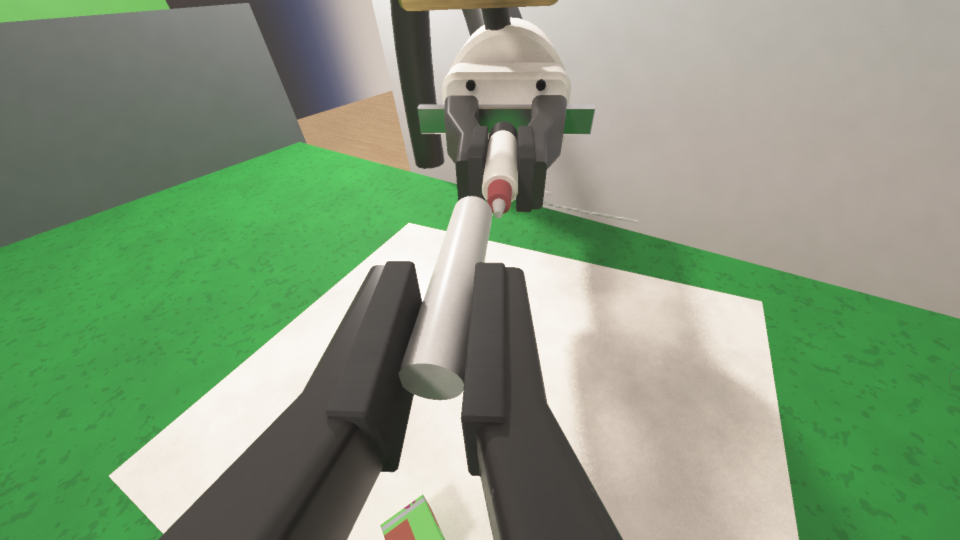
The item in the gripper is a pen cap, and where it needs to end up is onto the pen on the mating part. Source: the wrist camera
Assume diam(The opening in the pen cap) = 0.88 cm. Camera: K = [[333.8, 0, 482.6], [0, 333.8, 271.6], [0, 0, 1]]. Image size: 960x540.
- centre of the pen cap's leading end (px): [473, 213]
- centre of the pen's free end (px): [498, 214]
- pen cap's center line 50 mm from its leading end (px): [436, 360]
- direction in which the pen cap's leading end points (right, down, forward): [0.11, -0.65, 0.75]
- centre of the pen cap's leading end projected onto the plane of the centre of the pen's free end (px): [473, 212]
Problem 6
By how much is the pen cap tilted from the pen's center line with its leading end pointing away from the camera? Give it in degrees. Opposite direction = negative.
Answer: 0.4
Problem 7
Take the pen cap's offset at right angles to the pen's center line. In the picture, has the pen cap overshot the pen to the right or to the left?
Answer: It has overshot to the left.
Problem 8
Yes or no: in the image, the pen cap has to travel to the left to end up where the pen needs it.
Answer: No
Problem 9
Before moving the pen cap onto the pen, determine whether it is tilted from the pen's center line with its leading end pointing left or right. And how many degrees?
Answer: right, 2.2°
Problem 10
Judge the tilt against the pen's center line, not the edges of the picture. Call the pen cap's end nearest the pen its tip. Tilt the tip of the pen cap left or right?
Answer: Left
